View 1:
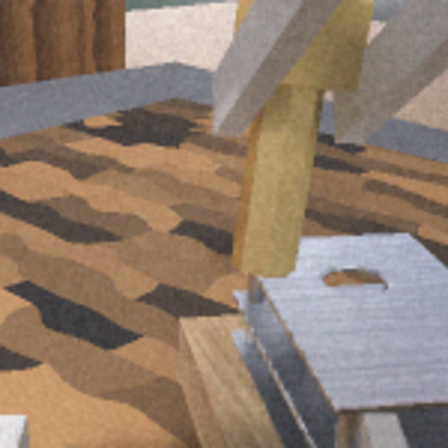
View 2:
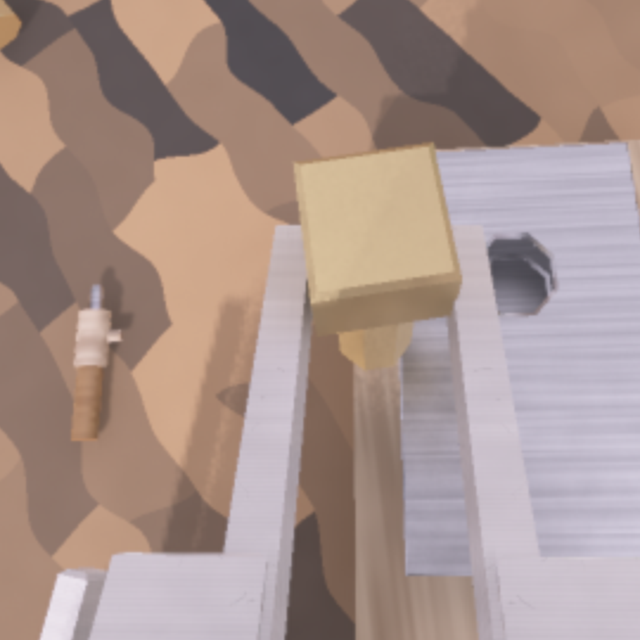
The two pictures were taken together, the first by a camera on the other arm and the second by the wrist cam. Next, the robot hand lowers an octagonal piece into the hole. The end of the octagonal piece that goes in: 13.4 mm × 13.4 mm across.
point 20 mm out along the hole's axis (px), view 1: (363, 204)
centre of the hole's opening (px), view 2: (514, 273)
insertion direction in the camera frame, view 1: [-0.02, 0.92, 0.39]
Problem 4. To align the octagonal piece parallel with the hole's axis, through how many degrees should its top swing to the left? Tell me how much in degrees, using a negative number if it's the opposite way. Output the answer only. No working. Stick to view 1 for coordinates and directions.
4
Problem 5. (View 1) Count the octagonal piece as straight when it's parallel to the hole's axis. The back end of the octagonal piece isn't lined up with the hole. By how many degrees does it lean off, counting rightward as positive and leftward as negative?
+4°
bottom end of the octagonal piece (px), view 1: (262, 266)
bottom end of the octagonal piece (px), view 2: (373, 332)
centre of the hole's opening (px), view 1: (355, 279)
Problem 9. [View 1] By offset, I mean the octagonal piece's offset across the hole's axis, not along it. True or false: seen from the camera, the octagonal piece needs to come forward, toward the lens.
False
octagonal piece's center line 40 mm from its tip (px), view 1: (290, 90)
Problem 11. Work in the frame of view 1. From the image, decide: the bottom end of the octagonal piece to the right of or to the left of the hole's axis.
left
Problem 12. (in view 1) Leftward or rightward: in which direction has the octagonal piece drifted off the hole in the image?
Leftward
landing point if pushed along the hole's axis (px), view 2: (378, 344)
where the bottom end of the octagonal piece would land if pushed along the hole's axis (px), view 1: (259, 310)
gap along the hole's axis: 11.1 mm
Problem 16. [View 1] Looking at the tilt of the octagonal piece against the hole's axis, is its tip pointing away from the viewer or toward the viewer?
toward
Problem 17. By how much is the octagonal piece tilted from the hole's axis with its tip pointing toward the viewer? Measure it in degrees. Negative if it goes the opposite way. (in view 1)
4
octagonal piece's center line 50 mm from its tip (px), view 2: (374, 243)
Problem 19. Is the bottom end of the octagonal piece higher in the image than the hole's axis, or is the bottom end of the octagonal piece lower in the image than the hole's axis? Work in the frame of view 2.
lower
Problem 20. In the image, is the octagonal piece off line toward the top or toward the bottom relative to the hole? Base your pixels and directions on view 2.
Toward the bottom
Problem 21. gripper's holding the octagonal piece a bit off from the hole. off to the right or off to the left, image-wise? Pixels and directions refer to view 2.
to the left
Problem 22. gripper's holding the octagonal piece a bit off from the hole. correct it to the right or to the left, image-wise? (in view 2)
to the right
